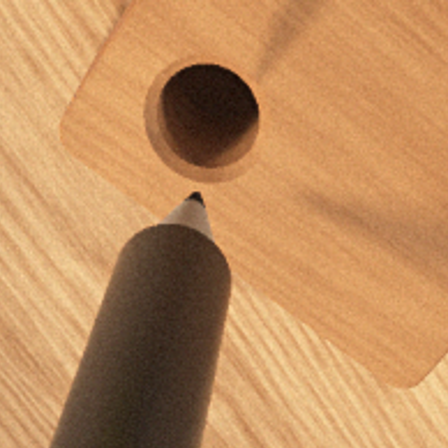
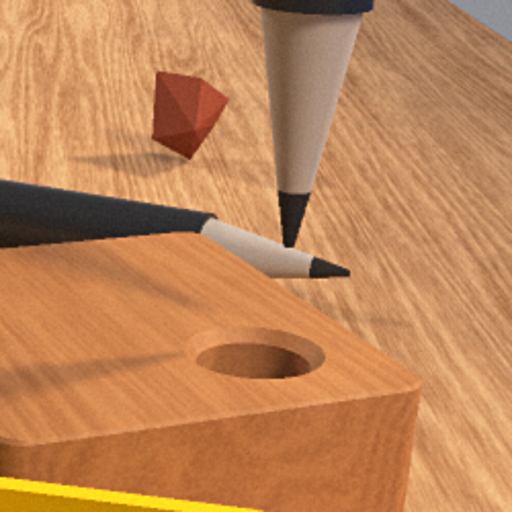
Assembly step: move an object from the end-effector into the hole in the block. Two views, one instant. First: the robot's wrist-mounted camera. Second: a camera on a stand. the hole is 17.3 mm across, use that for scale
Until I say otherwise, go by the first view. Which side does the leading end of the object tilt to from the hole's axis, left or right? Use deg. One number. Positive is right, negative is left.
0.0
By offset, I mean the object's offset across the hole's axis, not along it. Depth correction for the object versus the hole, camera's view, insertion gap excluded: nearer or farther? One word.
nearer
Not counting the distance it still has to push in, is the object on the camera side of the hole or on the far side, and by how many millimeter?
On the far side, 7.5 mm.
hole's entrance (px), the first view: (207, 120)
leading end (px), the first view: (196, 196)
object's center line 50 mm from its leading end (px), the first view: (161, 325)
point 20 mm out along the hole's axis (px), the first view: (195, 160)
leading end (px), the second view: (288, 246)
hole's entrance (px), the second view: (254, 351)
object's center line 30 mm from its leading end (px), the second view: (308, 39)
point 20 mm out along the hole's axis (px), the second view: (265, 222)
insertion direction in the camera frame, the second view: [-0.03, 0.89, 0.46]
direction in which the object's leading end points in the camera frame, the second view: [-0.03, 0.89, 0.46]
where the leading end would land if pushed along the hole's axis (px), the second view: (280, 337)
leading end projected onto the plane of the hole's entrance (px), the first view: (204, 166)
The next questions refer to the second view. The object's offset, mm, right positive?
3.7 mm
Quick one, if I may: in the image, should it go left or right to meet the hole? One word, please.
left
